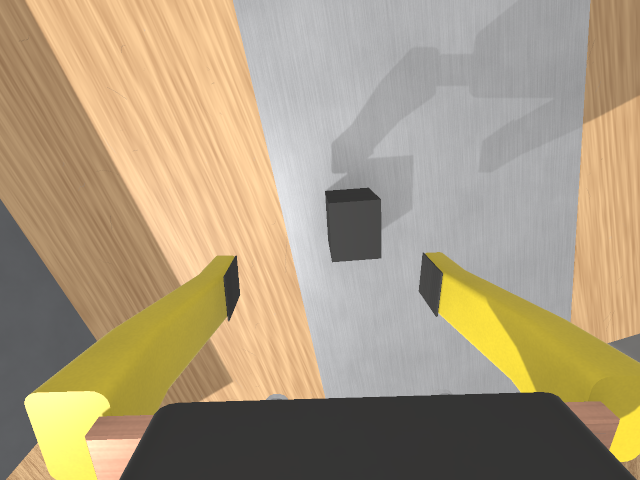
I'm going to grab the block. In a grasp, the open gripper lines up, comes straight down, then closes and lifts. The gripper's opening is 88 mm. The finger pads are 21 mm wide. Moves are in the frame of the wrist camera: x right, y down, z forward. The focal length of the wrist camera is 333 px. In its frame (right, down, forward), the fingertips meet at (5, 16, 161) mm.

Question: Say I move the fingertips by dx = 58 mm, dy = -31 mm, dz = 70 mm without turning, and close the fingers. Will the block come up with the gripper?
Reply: No.

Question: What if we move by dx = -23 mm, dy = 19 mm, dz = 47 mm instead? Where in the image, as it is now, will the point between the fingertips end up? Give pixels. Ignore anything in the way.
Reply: (290, 296)

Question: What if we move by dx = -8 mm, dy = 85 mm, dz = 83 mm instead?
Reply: (315, 378)

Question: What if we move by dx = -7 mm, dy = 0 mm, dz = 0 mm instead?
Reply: (315, 273)

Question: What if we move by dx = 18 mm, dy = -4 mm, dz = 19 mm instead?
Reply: (361, 263)
